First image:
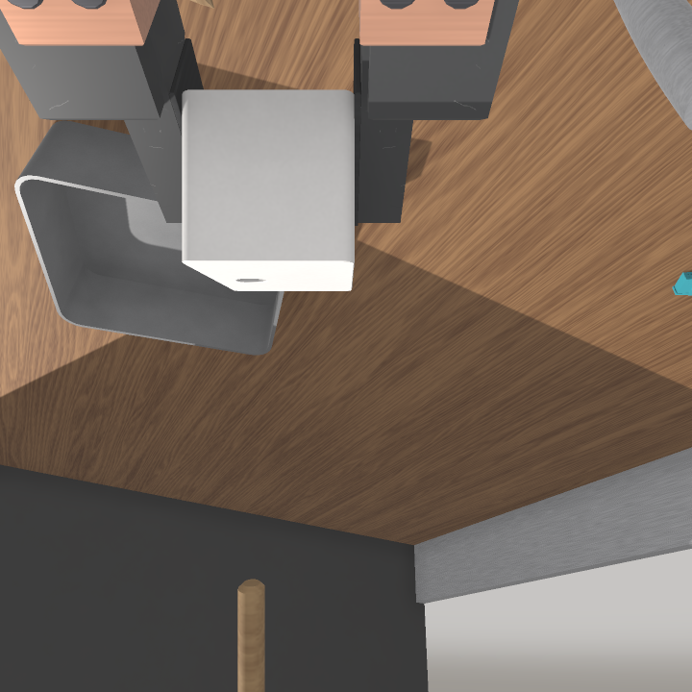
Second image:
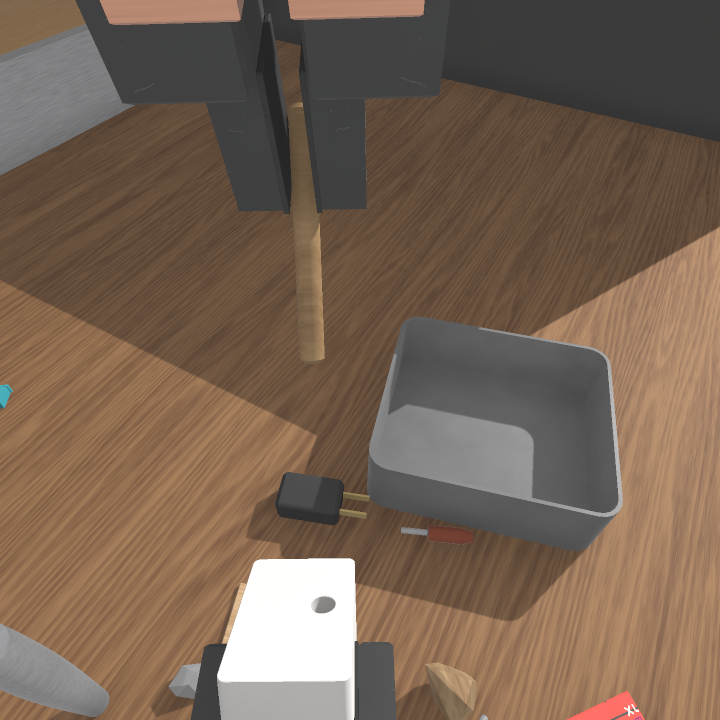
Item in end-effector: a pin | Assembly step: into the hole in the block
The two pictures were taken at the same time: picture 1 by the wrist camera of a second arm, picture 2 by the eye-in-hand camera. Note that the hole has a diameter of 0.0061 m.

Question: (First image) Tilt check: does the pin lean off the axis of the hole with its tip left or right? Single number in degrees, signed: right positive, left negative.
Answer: 0
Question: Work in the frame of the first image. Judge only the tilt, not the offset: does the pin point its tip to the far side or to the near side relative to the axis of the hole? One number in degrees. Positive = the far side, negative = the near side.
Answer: 0
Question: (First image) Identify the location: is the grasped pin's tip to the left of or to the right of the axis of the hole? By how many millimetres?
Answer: 0.0 mm
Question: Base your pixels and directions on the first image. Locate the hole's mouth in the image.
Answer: (251, 280)
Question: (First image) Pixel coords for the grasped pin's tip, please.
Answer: (251, 582)
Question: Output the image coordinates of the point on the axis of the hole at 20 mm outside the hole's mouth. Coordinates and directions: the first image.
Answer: (251, 377)
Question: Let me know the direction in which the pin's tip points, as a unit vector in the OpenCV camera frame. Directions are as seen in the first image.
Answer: [0.00, -1.00, 0.00]
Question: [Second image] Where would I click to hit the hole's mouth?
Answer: (322, 604)
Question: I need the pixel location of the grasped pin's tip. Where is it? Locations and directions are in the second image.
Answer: (312, 362)
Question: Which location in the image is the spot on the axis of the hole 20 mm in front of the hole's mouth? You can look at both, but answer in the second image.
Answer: (319, 532)
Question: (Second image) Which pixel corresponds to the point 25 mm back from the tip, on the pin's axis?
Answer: (307, 246)
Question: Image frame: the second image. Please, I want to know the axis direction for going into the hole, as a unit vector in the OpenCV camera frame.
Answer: [0.02, 0.97, 0.25]
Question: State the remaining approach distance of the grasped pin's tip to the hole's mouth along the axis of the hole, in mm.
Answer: 62.1 mm
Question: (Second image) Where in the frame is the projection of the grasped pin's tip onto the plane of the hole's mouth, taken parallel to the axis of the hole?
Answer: (322, 603)
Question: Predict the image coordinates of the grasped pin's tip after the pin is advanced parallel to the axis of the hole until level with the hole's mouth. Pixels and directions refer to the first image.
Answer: (252, 280)
